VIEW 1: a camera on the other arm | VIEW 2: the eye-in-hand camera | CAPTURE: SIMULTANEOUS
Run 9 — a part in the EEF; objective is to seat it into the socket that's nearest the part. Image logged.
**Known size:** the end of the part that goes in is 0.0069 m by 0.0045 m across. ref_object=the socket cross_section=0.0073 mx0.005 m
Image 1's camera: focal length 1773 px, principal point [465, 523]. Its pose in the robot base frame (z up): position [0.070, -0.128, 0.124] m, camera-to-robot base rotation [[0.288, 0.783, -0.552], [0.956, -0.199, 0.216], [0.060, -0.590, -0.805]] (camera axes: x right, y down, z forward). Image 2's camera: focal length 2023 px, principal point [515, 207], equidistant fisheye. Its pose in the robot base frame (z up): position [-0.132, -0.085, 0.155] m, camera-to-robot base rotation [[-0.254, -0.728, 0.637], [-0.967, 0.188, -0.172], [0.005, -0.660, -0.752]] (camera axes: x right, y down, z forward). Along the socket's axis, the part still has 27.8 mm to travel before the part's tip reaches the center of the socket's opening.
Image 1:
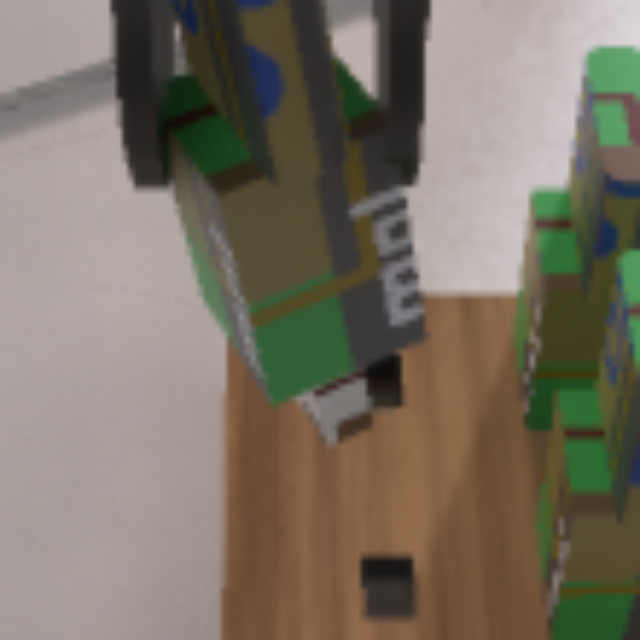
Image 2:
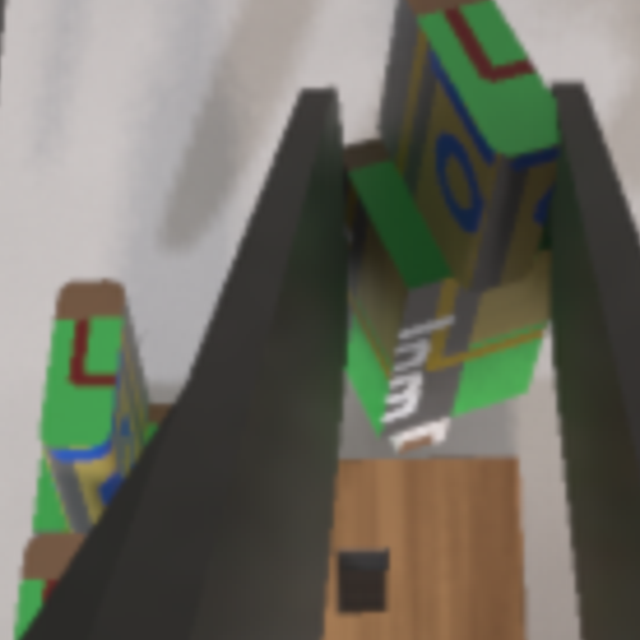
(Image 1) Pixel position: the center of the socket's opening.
[388, 587]
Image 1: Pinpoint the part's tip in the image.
[334, 415]
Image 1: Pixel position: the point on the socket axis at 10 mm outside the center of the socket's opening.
[391, 529]
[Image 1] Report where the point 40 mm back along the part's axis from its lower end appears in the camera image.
[250, 32]
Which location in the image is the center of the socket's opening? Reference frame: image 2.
[362, 580]
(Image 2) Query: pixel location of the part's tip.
[405, 420]
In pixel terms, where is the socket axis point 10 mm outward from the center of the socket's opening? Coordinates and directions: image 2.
[356, 529]
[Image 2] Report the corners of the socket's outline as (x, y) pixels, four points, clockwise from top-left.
[338, 550], [386, 550], [386, 611], [337, 611]
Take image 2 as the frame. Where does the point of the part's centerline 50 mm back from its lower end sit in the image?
[482, 54]
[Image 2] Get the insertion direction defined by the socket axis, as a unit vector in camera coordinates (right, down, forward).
[-0.01, 0.66, 0.75]
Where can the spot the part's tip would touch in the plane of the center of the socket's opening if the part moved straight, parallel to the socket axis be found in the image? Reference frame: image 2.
[415, 576]
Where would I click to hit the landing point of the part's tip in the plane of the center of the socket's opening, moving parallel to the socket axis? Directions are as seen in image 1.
[334, 592]
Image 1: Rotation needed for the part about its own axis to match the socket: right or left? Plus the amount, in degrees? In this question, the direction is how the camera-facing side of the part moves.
left, 24 degrees
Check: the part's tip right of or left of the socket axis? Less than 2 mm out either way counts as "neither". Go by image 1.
left
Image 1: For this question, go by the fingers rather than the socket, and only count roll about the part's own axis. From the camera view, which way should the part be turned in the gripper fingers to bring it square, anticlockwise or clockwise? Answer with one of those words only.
clockwise
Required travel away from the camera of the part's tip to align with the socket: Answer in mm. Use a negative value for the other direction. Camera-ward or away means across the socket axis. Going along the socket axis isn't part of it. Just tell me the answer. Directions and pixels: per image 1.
0.7
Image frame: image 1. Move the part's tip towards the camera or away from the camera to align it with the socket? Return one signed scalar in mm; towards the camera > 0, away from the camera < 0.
-0.7
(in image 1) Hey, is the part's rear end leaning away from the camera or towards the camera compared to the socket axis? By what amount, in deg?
away, 3 degrees
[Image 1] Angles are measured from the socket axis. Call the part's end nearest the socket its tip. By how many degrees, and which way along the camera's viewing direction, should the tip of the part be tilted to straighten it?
3° away from the camera
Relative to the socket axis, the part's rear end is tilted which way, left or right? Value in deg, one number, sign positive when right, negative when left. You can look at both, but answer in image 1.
-9
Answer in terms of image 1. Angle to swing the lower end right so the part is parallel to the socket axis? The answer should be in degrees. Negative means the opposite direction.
-9
